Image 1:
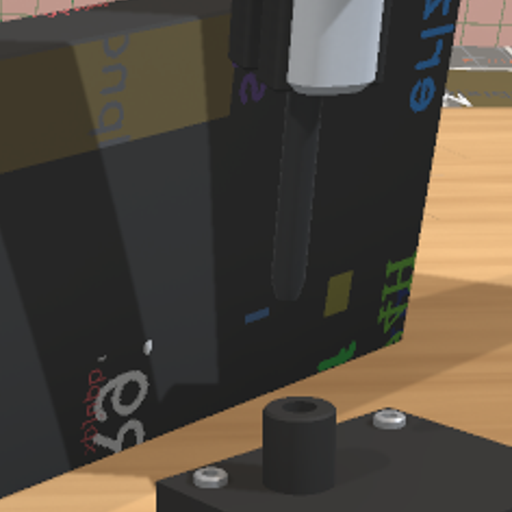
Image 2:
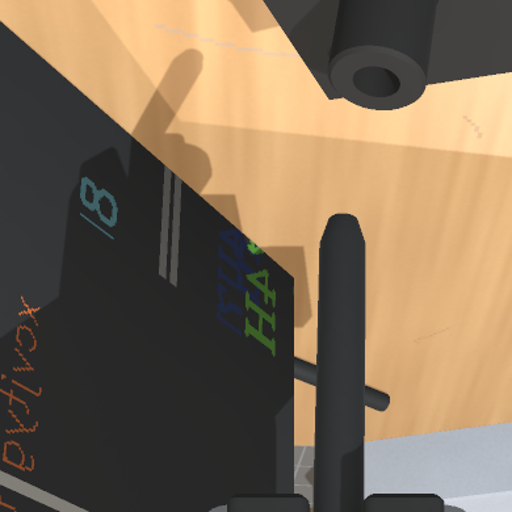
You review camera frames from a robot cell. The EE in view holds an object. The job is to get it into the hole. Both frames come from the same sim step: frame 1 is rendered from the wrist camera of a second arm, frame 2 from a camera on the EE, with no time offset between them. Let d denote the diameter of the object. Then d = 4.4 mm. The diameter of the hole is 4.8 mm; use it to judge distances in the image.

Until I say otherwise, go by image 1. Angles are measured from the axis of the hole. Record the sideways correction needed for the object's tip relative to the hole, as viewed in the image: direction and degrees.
Right, 4°
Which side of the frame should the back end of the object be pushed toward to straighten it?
Left
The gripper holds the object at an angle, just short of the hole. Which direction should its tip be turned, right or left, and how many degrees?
Right, 4 degrees
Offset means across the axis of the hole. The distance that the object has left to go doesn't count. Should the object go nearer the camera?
Yes
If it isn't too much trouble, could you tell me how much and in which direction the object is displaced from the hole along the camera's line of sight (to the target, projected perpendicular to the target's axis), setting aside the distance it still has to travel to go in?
1 mm away from the camera
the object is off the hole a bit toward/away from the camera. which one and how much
away, 1 mm
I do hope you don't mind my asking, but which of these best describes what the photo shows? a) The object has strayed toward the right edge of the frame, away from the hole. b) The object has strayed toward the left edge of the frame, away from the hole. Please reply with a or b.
b
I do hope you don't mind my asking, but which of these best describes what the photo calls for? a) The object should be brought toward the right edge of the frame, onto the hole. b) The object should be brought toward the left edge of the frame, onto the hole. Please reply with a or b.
a
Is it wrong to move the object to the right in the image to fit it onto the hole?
No
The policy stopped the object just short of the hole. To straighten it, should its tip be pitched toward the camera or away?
Its tip should be pitched toward the camera.
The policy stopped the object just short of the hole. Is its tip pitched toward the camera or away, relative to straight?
Its tip is pitched away from the camera.
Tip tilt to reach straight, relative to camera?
6° toward the camera.
